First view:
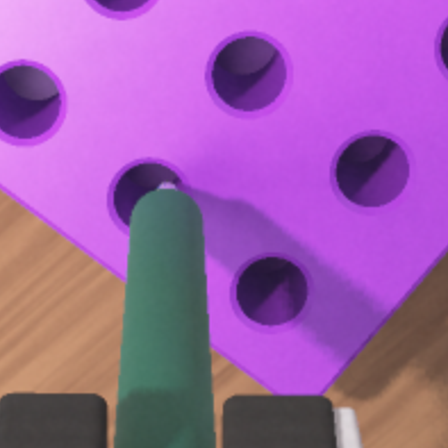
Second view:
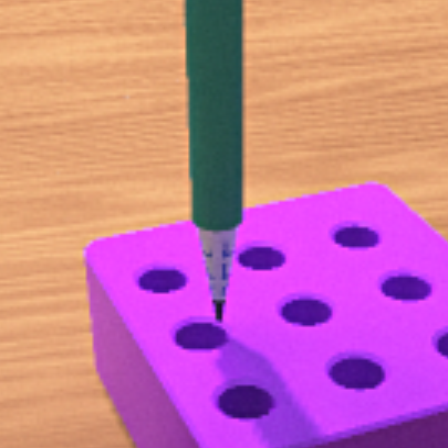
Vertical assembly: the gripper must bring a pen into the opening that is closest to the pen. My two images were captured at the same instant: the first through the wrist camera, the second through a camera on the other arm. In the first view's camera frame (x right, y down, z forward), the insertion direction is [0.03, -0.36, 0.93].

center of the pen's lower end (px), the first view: (167, 183)
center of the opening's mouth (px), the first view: (149, 200)
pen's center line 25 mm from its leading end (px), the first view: (166, 235)
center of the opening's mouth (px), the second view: (200, 333)
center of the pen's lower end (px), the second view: (219, 321)
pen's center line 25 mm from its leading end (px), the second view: (217, 189)
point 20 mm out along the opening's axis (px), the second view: (197, 230)
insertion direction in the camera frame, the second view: [0.02, 0.79, 0.62]
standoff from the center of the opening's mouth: 1.7 mm
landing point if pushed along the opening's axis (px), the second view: (219, 329)
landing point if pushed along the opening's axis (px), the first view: (167, 179)

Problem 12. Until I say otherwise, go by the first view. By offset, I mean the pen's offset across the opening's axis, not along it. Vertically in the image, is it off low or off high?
High

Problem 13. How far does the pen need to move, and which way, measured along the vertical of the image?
2.6 mm toward the bottom

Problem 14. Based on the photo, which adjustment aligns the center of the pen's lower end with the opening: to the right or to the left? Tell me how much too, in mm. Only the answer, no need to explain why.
left, 2.1 mm
